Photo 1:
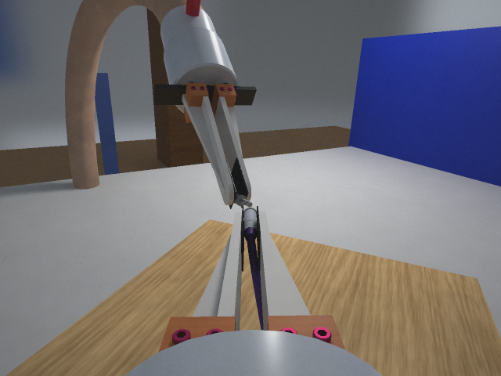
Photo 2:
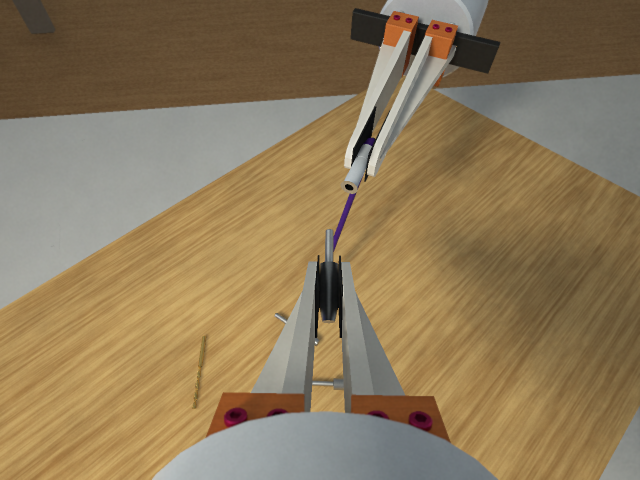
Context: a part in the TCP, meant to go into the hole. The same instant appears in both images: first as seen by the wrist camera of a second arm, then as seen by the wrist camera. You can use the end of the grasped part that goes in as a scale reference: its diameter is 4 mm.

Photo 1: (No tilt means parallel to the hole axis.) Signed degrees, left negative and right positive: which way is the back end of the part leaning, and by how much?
-21°
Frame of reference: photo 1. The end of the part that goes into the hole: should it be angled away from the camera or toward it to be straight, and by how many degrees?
Away from the camera, 8°
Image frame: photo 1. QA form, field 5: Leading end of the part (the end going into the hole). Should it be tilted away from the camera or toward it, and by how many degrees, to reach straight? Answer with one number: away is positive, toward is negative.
8°
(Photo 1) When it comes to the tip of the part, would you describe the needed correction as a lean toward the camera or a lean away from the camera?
Away
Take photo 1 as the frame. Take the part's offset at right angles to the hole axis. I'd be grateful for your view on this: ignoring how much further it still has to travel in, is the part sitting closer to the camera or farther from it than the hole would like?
farther
